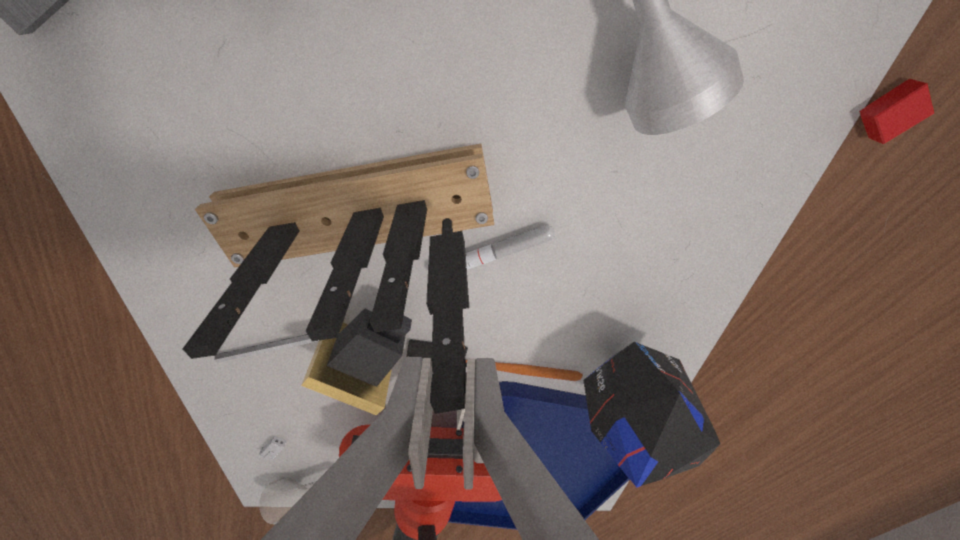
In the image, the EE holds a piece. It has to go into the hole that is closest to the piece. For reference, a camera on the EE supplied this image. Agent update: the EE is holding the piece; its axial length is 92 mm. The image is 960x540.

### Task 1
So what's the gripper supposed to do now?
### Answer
Swing the piece's back end 3 degrees to the left, pivoting on its leading end. Shift the piece 3.5 mm to the right and 1.9 mm toward the viewer. Then slide it straight in.

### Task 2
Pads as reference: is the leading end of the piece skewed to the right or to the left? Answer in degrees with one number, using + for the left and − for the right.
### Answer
5
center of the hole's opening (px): (456, 199)
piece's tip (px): (447, 222)
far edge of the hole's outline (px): (456, 204)
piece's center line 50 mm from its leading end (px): (448, 297)
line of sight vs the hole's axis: 27 degrees
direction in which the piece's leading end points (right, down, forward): [-0.07, -0.60, 0.80]
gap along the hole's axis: 18.5 mm
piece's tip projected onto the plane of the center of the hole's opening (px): (448, 202)
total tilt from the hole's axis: 3 degrees
